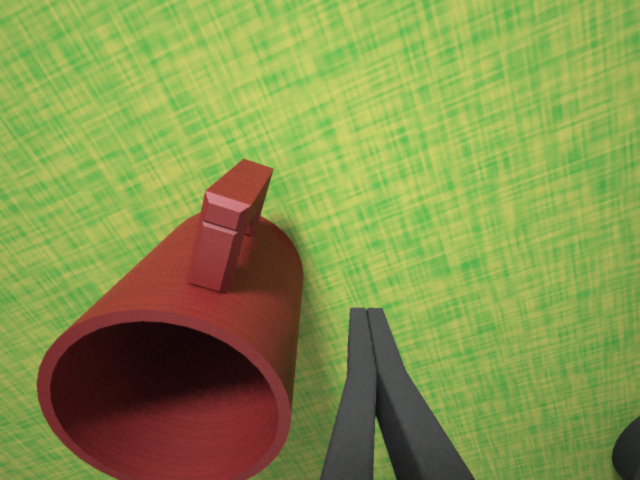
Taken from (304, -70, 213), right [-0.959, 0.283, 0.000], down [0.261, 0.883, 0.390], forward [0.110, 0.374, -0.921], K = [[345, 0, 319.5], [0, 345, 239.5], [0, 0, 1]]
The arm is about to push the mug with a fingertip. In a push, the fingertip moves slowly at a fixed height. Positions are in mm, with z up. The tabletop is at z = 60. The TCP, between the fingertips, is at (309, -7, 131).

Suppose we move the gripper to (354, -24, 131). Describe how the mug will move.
It slides, and turns counterclockwise by about 20° (seen from above).
